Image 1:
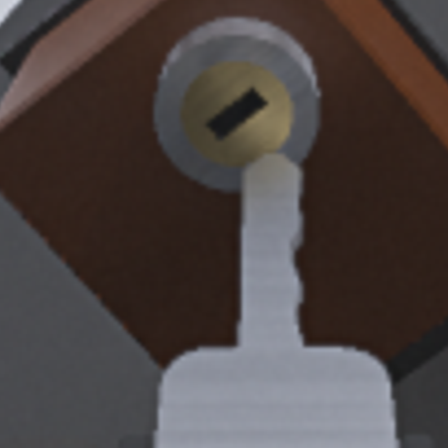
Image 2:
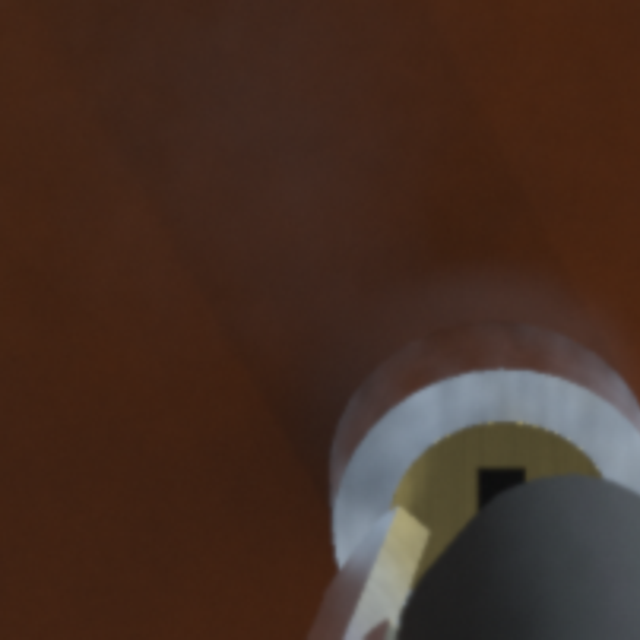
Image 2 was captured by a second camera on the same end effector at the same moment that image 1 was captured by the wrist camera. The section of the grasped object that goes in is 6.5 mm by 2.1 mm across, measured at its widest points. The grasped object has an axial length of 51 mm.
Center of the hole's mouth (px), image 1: [236, 114]
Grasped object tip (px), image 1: [273, 162]
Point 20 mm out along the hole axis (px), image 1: [230, 186]
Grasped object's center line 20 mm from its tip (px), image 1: [274, 283]
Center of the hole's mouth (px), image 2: [501, 526]
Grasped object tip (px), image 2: [384, 543]
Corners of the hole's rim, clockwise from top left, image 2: [476, 467], [526, 466], [526, 585], [477, 586]
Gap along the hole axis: 0.17 cm
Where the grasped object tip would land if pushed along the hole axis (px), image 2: [382, 529]
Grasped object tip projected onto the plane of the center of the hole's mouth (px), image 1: [273, 156]
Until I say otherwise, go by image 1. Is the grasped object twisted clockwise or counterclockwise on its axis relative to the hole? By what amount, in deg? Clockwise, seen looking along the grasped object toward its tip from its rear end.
39° clockwise
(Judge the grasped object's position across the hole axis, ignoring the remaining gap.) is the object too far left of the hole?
no
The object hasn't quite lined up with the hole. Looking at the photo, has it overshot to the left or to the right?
It has overshot to the right.
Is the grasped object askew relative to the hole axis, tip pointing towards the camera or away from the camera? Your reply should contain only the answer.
Towards
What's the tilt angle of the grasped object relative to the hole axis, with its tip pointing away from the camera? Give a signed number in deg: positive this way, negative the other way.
-13
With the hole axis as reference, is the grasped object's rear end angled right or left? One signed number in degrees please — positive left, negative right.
-1
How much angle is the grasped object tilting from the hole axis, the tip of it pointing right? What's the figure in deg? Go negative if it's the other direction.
-1
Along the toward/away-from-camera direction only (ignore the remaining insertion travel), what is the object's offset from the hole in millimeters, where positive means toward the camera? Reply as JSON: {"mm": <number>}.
{"mm": -4.9}
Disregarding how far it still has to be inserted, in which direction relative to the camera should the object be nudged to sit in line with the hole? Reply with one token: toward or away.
toward
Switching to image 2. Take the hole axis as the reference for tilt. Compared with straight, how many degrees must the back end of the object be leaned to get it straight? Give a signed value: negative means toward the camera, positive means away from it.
+9°
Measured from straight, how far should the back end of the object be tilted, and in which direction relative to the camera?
9°, away from the camera
